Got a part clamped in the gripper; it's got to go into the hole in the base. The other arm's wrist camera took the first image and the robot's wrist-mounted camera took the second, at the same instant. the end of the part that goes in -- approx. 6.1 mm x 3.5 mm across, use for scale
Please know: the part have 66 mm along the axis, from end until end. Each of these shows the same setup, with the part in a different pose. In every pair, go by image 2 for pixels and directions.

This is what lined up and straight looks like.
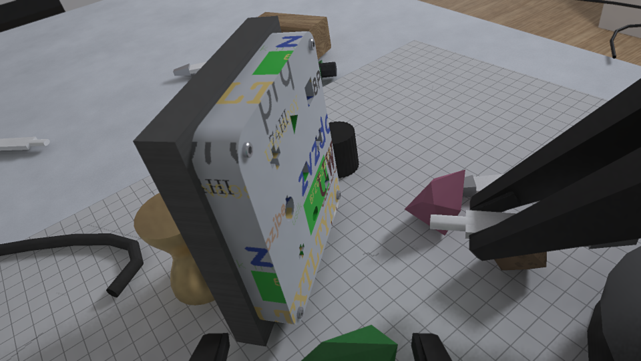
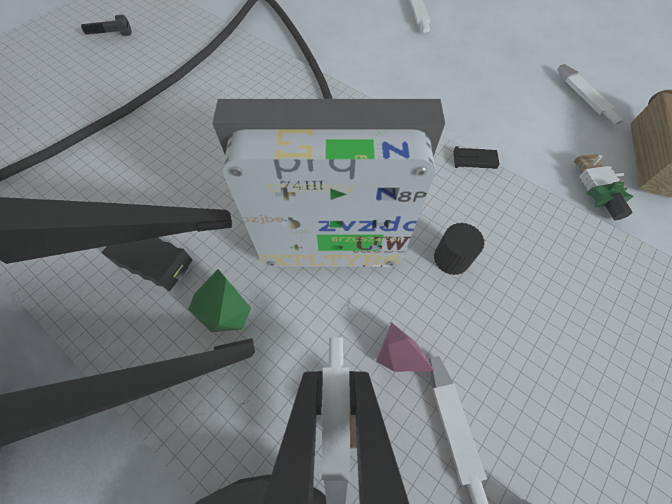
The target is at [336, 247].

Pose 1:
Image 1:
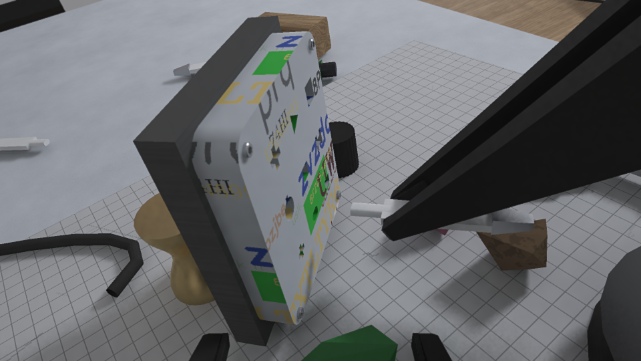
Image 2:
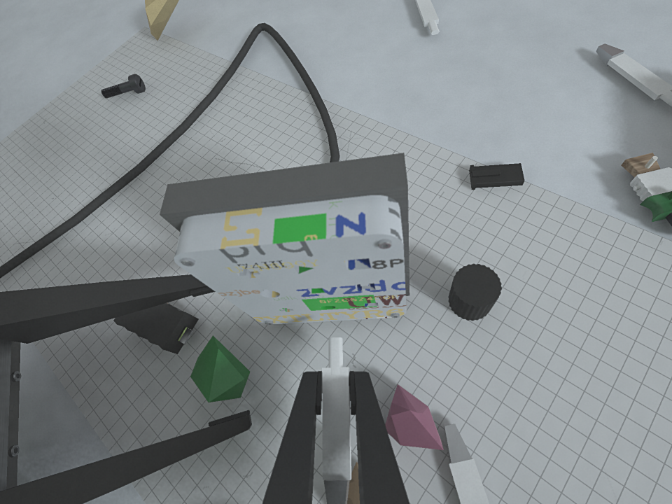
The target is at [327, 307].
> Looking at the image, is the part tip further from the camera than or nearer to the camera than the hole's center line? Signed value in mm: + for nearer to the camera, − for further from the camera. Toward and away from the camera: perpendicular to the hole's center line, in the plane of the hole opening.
+1.0

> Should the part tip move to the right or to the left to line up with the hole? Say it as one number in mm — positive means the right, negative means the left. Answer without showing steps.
-3.4

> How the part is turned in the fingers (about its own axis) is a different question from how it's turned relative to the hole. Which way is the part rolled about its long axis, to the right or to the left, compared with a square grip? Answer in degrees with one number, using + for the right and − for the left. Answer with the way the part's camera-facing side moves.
-9
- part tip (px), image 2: [335, 338]

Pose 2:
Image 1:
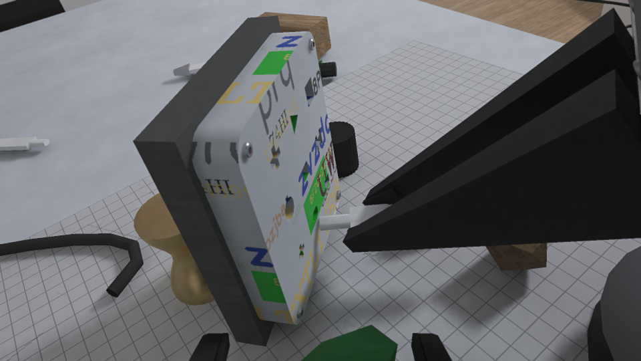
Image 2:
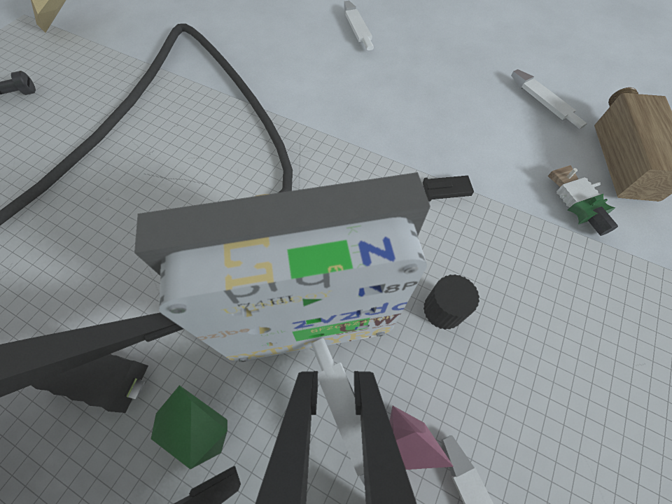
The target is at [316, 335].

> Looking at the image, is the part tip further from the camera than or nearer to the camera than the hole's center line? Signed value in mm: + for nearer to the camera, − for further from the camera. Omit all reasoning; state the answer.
-5.6

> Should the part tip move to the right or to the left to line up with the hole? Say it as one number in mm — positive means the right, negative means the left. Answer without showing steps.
0.0

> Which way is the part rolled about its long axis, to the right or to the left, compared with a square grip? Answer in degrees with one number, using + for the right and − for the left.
-13
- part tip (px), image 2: [317, 341]

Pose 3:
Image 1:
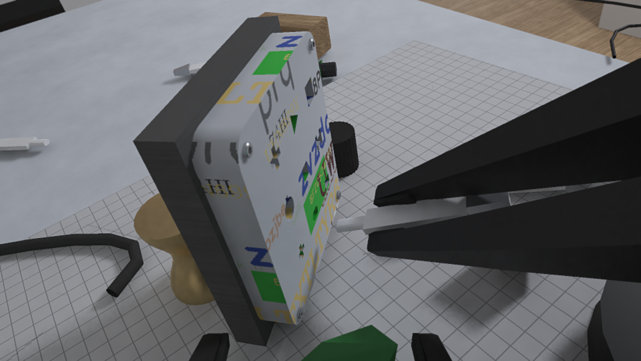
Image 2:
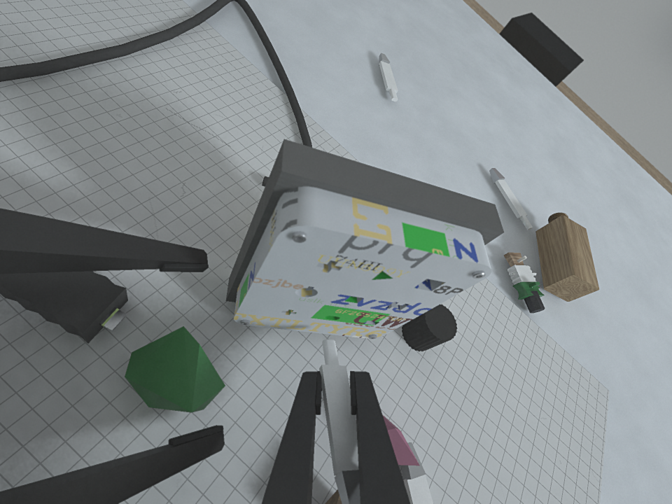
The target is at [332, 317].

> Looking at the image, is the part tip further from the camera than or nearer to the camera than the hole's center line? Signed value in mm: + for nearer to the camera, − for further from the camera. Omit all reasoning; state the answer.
-7.9

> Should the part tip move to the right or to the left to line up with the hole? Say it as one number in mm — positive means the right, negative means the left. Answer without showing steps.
+1.8
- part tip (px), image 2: [328, 341]

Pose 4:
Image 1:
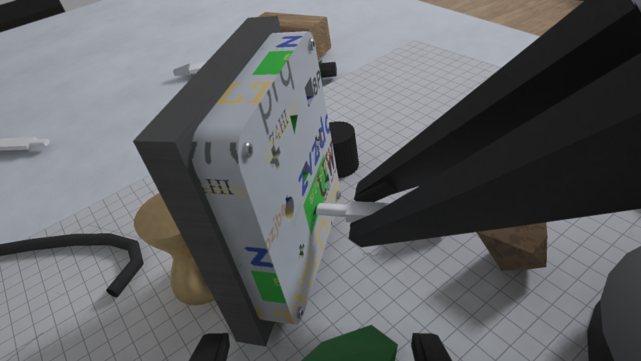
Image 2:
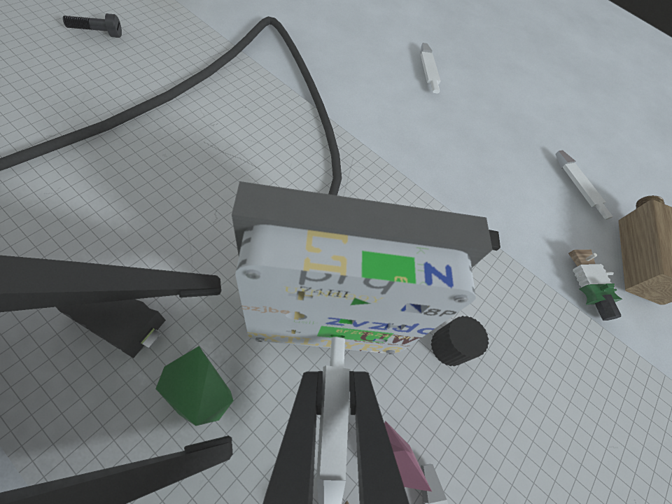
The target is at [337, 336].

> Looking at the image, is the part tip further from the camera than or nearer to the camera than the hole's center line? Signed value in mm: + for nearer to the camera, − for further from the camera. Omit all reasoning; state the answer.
+2.6

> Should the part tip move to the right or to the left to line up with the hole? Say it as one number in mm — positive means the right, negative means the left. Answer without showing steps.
-0.5

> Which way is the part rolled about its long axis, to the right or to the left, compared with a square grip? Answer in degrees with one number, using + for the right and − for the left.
+25
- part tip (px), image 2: [338, 338]

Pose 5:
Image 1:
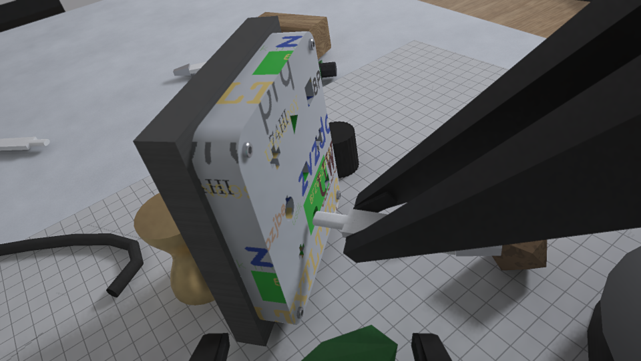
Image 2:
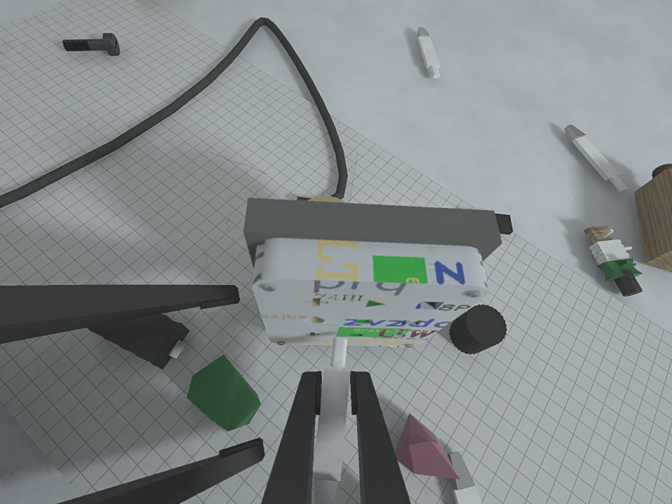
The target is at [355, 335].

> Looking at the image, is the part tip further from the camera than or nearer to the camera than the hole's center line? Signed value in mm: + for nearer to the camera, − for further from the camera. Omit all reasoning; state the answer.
+6.4

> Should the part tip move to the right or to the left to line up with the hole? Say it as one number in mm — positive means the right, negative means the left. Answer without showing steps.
+6.9

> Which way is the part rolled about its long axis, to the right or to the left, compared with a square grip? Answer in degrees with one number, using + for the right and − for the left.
+1
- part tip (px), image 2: [340, 338]
